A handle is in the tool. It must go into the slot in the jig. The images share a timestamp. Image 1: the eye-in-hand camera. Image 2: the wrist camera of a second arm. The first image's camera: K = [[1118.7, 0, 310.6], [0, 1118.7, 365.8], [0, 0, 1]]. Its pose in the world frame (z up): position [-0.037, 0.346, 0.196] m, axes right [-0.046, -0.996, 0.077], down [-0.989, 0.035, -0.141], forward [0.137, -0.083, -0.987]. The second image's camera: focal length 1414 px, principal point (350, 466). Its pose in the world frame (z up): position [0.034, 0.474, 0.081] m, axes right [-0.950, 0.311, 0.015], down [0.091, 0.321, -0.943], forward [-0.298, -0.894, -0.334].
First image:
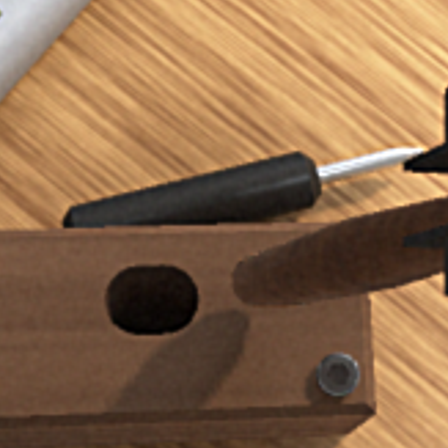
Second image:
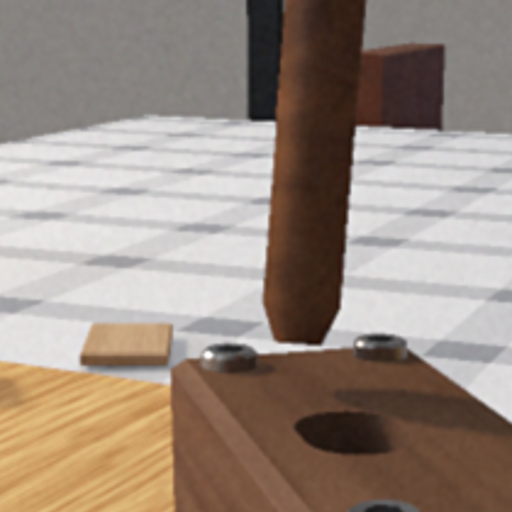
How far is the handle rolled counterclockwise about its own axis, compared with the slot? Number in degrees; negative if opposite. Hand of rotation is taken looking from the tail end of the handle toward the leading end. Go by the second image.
-1
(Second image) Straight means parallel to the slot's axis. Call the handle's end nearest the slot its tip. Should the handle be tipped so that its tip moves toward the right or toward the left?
Its tip should move toward the right.
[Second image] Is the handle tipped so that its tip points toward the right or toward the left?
Its tip points toward the left.
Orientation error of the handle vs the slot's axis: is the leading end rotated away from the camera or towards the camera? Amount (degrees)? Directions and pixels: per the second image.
15 degrees towards
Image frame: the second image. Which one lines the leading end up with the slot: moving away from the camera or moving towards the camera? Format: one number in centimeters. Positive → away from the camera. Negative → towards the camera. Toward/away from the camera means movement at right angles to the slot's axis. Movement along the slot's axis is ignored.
-1.4
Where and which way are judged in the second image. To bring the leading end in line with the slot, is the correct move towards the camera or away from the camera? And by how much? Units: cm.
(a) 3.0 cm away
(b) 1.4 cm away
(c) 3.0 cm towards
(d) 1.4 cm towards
d
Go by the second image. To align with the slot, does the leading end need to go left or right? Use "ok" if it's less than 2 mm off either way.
right
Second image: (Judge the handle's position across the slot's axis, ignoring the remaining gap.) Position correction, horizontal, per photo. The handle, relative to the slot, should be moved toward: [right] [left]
Right
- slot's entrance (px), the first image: (151, 299)
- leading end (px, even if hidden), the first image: (261, 283)
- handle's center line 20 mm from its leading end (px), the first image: (304, 271)
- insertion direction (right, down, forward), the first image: [-0.08, 0.14, 0.99]
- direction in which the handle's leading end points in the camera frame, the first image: [-0.30, 0.00, 0.95]
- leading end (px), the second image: (297, 344)
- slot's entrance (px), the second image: (352, 432)
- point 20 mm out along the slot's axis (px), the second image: (355, 217)
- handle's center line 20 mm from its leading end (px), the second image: (313, 145)
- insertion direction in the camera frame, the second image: [-0.01, 0.94, 0.33]
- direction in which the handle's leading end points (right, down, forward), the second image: [-0.08, 0.99, 0.08]
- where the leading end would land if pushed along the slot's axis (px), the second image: (297, 388)
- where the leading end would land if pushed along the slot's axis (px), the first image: (260, 290)
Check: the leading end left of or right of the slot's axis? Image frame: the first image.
right
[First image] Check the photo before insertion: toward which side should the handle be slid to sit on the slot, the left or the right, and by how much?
The left, 15 mm
